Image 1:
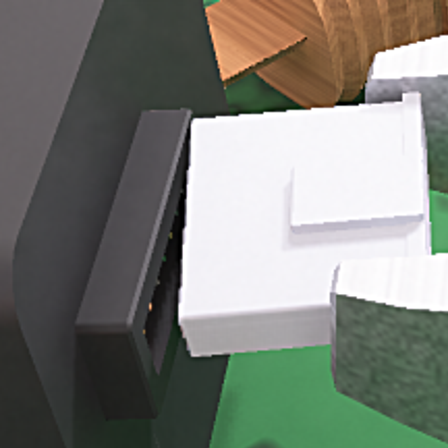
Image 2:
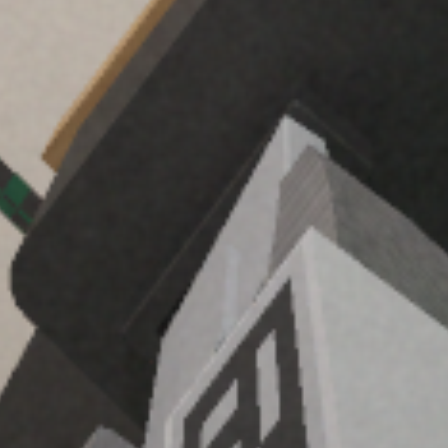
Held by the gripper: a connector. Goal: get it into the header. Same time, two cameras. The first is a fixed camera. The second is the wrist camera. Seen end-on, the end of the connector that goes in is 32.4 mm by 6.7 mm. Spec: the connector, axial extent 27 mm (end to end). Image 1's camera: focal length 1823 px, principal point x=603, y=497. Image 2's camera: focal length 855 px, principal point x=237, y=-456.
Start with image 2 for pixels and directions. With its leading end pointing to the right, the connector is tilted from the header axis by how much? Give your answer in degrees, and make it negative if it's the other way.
-3
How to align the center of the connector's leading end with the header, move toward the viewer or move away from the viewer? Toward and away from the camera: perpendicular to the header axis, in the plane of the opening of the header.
away
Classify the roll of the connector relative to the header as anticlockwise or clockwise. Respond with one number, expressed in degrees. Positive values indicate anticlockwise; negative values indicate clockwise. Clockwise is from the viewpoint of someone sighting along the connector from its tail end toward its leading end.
+7
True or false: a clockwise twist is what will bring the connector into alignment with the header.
True
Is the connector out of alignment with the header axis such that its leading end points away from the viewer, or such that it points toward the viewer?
away
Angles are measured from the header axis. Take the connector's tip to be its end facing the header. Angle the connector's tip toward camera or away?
toward
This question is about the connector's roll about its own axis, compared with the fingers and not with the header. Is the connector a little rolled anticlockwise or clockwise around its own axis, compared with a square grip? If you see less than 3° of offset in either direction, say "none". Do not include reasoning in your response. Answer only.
anticlockwise
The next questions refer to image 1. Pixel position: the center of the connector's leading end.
x=190, y=234
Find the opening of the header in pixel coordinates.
x=176, y=257
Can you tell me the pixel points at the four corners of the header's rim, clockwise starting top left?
x=193, y=146, x=206, y=194, x=158, y=378, x=143, y=329
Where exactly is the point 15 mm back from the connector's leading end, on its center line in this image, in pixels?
x=320, y=223
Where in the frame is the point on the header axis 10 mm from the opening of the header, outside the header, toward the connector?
x=262, y=255
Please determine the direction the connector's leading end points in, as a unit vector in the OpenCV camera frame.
[-1.00, 0.09, -0.02]
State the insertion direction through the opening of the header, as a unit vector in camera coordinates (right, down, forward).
[-1.00, 0.02, 0.05]
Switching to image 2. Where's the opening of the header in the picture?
x=247, y=253
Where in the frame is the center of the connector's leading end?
x=245, y=241
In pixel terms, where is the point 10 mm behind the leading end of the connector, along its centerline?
x=242, y=292
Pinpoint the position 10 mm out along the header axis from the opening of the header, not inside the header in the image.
x=240, y=311
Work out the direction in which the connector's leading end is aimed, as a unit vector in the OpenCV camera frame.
[0.04, 0.18, 0.98]
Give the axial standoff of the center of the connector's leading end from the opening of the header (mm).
1.7 mm
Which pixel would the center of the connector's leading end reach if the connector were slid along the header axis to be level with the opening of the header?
x=246, y=232
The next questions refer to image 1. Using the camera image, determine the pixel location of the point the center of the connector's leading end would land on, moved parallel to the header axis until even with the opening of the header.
x=176, y=234
